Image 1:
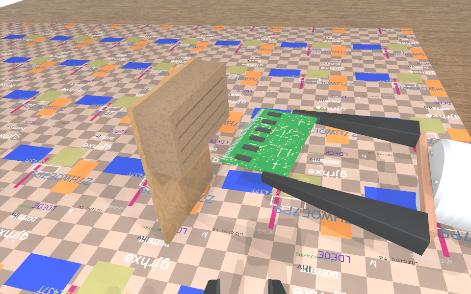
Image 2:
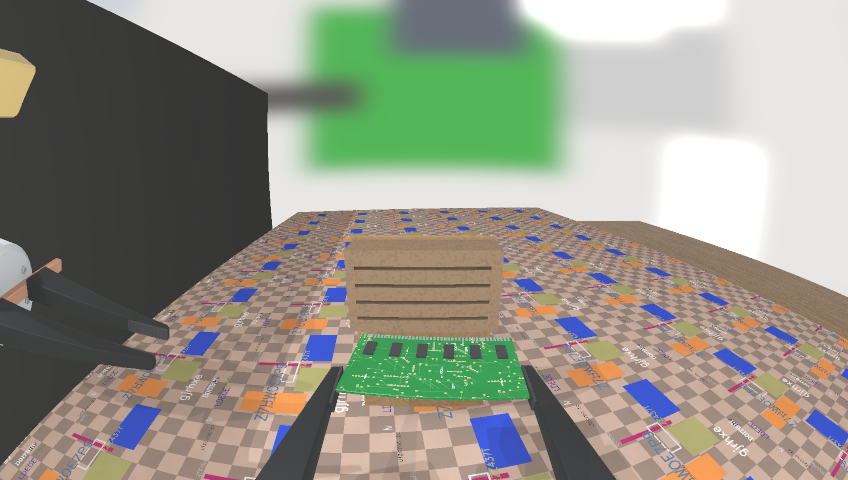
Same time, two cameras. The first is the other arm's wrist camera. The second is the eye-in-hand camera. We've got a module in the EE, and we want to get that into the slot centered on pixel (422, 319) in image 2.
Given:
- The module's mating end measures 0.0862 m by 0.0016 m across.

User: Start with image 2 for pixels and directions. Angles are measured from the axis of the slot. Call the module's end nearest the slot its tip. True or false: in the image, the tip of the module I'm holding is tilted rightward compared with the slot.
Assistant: True

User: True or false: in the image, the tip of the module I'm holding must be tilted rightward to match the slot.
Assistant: False

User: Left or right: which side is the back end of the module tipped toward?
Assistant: Left

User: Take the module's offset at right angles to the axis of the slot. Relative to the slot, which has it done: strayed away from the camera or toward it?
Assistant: toward

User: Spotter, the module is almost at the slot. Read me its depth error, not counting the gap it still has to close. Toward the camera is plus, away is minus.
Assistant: +3.3 mm

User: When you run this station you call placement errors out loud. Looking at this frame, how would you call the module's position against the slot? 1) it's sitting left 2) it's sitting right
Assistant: 2

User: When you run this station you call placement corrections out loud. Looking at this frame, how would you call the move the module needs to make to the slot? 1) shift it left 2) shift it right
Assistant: 1

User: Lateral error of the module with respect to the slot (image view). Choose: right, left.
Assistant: Right
